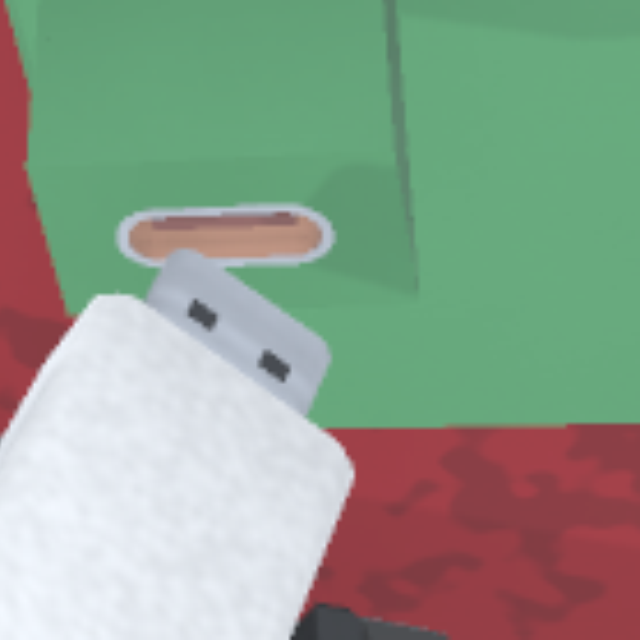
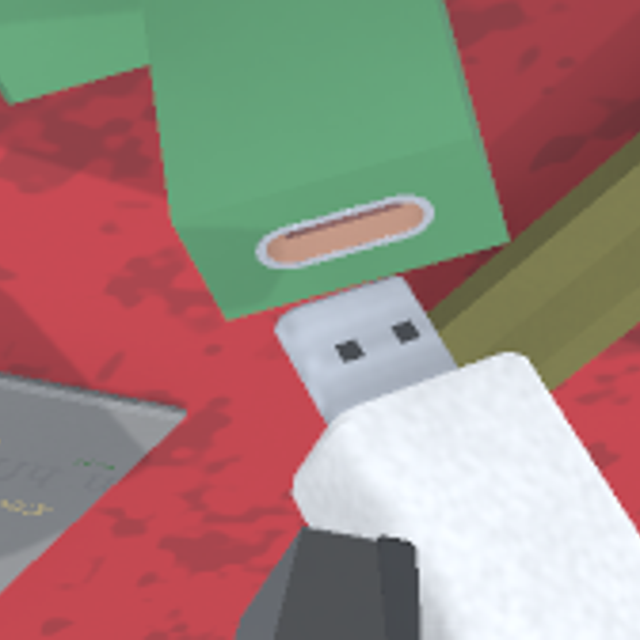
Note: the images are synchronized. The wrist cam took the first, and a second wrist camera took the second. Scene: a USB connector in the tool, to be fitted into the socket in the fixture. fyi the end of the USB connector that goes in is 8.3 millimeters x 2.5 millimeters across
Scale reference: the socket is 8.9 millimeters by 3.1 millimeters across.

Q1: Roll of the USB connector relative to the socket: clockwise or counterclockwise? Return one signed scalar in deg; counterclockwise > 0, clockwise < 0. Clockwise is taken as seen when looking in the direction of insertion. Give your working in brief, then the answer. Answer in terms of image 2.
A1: Across its tip, its midline runs from (274, 321) to (398, 281)
Matched to the socket, that would run from (271, 341) to (404, 260)
So it's rolled about 34° clockwise
=> -34
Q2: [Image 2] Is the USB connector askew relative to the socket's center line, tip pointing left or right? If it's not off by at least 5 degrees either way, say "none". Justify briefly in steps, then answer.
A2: Tip at (338, 301)
10 mm back along its center line: (435, 467)
If it were straight, that would be at (372, 476)
The difference has a component of 63.7 px right
At about 20.06 px/mm, that's 63.7 / 20.06 = 3.2 mm
Its tail end leans asin(3.2 / 10) = 19° that way, so its tip points left
=> left
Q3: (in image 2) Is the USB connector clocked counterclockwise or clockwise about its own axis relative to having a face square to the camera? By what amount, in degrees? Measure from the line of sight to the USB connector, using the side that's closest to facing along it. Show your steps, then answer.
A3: Across its tip, its midline runs from (274, 321) to (398, 281)
Square to the camera, that would run from (271, 342) to (403, 260)
So it's rolled about 35° clockwise
=> clockwise, 35 degrees
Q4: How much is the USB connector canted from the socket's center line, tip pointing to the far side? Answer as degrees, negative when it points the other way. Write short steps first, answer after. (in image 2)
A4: If it were straight, the USB connector would be seen about 59° from end-on
It's seen about 70° from end-on
Its tail end leans 70 - 59 = 11° to the far side, so its tip points to the near side
=> -11
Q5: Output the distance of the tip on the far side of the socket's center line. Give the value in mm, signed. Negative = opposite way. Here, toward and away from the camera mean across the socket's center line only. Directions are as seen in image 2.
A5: +0.1
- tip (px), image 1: (249, 306)
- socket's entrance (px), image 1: (224, 236)
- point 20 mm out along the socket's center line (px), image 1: (226, 638)
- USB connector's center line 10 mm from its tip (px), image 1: (174, 461)
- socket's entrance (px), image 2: (345, 232)
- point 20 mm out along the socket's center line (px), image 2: (418, 589)
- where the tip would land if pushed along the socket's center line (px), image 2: (325, 237)
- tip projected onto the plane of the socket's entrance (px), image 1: (248, 235)
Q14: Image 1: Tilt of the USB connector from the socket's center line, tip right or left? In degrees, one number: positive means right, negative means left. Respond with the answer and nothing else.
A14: +19
